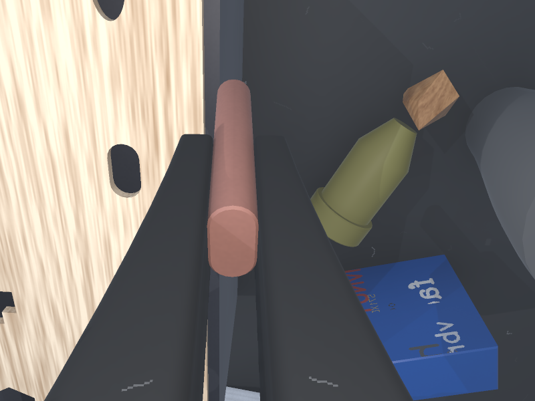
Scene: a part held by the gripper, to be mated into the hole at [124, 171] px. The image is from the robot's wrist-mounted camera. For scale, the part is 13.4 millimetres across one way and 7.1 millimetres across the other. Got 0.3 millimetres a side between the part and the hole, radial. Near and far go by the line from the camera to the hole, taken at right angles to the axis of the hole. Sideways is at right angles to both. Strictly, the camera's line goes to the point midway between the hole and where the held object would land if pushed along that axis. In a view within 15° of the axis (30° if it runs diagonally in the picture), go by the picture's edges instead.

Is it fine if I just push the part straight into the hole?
Not yet. Swing the part's back end 9° to the left and 6° toward the viewer, pivoting on its tip. Move the part 13.9 mm to the left and 28.4 mm away from the viewer. Then guide it straight in.
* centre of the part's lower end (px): x=233, y=108
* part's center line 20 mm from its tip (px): x=233, y=155
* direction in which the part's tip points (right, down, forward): [-0.05, -0.59, 0.81]
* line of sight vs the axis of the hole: 28°
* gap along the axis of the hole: 3.2 mm
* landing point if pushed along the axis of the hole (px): x=234, y=104
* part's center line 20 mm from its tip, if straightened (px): x=224, y=137
